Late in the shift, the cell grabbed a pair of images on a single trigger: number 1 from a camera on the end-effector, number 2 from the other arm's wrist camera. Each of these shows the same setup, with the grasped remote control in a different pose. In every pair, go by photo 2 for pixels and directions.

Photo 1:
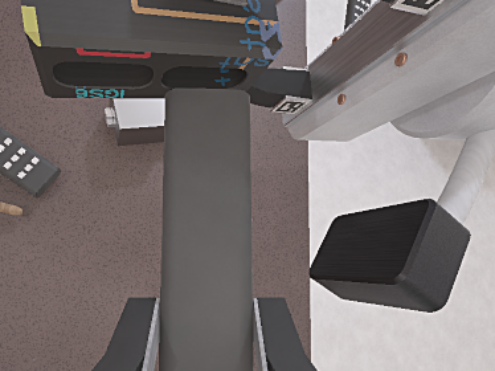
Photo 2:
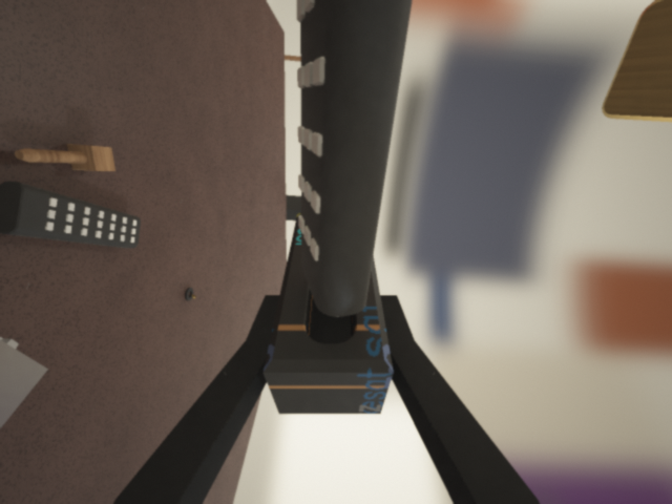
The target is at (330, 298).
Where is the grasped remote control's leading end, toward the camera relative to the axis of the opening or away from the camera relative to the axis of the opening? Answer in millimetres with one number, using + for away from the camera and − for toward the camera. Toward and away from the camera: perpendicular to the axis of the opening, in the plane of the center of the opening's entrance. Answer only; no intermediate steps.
0

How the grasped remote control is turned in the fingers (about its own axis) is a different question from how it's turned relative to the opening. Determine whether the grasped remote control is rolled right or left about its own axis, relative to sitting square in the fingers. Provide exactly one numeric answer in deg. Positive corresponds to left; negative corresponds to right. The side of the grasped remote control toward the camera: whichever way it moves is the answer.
1

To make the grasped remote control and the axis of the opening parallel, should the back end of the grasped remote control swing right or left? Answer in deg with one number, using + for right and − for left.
-4

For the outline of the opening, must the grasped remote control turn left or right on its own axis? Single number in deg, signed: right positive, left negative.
-18

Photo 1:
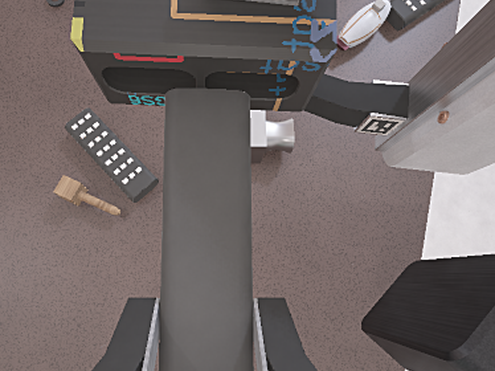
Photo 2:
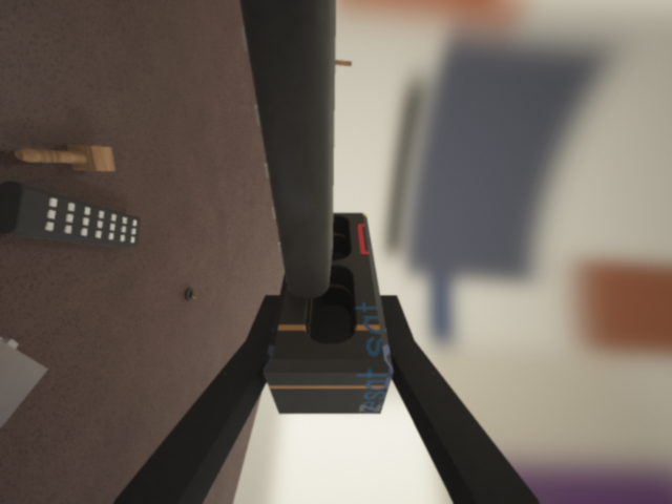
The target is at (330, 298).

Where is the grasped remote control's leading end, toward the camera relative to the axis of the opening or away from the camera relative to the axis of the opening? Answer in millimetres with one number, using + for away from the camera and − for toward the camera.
16

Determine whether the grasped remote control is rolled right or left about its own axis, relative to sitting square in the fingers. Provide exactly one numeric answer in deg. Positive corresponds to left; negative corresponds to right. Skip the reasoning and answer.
3

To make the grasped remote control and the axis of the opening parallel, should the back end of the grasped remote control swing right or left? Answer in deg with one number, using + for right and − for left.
-1

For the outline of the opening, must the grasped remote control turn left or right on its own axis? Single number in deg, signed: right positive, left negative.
3

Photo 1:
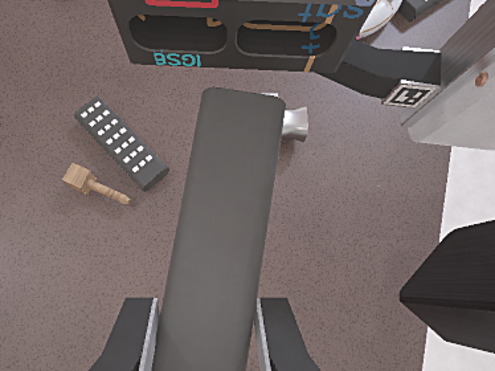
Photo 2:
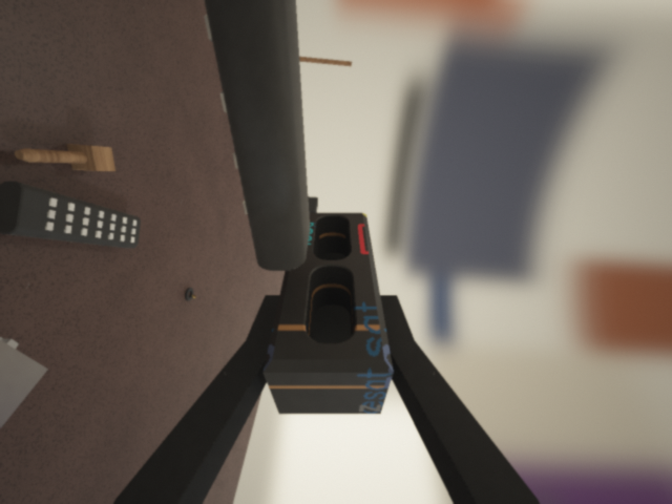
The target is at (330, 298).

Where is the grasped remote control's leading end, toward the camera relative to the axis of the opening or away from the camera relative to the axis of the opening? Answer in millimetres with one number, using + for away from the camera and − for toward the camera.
14

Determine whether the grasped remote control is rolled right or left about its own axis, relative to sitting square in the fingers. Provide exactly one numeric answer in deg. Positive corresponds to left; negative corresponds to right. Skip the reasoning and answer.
-1

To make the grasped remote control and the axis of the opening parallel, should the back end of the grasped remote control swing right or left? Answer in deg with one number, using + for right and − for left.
-1

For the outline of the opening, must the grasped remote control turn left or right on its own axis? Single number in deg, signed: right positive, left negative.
-1

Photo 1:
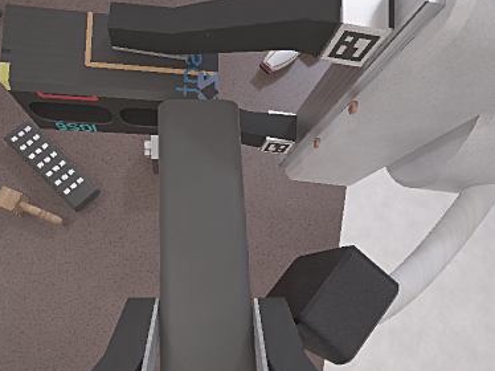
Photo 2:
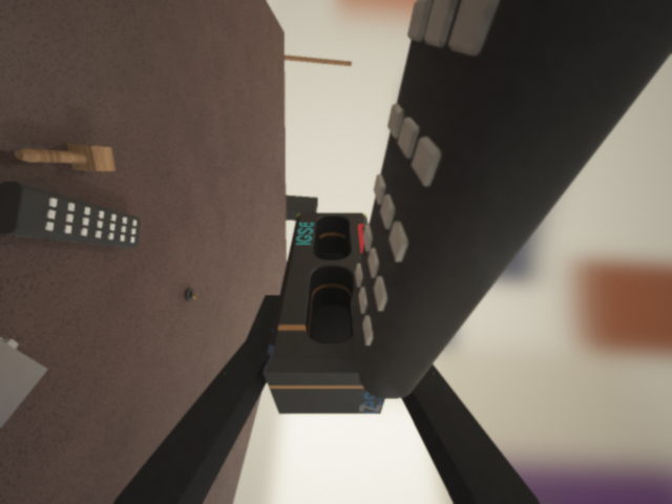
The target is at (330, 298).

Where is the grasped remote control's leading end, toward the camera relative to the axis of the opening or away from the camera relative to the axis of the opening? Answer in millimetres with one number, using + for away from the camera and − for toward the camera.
-15

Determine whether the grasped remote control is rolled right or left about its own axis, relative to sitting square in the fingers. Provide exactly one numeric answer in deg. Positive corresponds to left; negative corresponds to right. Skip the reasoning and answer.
4

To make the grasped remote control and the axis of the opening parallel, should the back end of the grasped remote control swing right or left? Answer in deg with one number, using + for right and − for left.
-6

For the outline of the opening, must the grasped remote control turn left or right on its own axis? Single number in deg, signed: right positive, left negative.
-3

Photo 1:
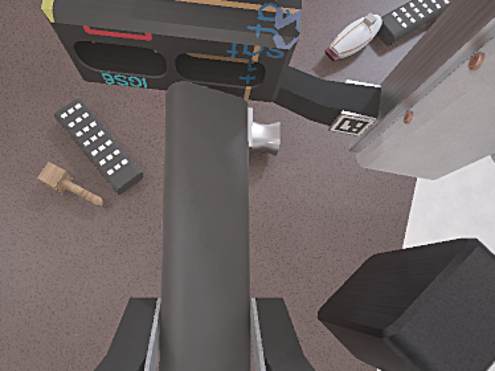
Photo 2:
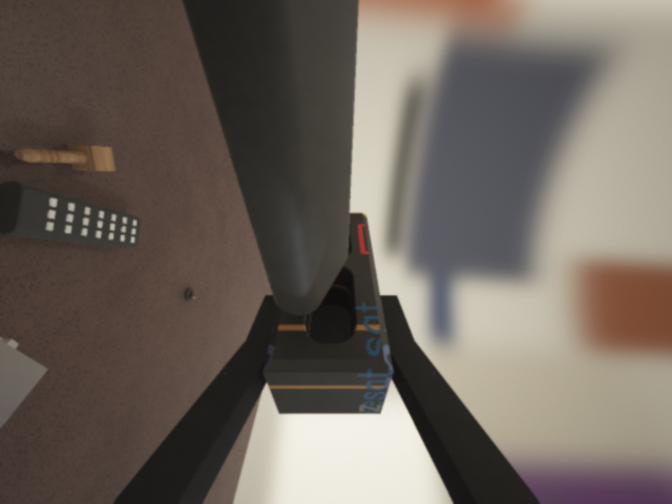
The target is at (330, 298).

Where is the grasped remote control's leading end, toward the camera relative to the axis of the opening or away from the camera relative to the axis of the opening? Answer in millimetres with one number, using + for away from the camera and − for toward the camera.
4

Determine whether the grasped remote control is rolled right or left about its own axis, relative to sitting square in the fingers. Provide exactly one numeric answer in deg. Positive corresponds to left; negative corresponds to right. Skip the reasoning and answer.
27

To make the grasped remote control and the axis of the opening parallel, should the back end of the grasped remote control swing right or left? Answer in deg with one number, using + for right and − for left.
1

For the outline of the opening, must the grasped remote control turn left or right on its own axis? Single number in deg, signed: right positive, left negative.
25
